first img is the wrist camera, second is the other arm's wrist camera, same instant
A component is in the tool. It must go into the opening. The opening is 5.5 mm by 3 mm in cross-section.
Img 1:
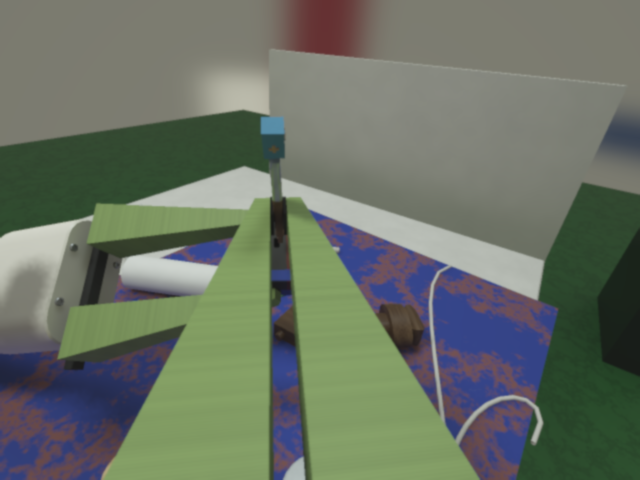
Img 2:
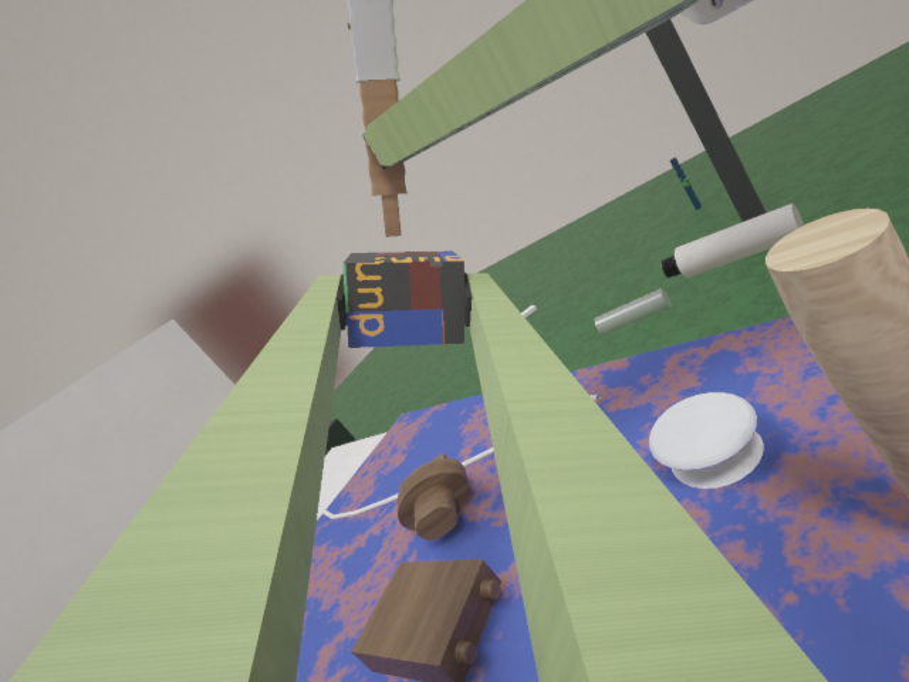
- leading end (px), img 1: [280, 239]
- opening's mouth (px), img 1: [276, 242]
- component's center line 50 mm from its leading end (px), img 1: [276, 180]
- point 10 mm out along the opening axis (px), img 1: [276, 234]
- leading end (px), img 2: [393, 236]
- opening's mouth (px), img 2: [392, 256]
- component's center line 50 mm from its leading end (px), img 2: [376, 61]
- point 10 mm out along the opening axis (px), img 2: [390, 224]
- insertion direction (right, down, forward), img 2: [0.01, 0.96, 0.27]
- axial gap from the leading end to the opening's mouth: 6.3 mm
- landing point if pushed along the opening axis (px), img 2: [394, 255]
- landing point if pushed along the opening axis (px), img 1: [280, 243]

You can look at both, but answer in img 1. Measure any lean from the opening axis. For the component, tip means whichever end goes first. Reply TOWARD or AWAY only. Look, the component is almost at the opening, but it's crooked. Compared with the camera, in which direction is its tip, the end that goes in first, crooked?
TOWARD

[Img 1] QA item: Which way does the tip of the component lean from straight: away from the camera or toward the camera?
The tip leans 3° toward the camera.

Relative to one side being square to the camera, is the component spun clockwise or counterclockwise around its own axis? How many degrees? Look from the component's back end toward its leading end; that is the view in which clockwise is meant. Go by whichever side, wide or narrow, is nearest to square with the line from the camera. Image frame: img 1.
Unclear from this view: somewhere between 19° clockwise and 9° counterclockwise. A closer look or another angle would help.

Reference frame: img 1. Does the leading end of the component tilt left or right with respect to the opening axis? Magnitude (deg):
right, 1°

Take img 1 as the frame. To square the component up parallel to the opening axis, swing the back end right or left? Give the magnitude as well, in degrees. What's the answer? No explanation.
right, 1°

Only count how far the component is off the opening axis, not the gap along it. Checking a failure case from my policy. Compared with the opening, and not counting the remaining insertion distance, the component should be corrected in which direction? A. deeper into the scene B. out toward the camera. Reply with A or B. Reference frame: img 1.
A

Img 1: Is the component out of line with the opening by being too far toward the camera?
Yes

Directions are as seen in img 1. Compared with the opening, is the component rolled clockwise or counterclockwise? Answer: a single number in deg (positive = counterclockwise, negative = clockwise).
1
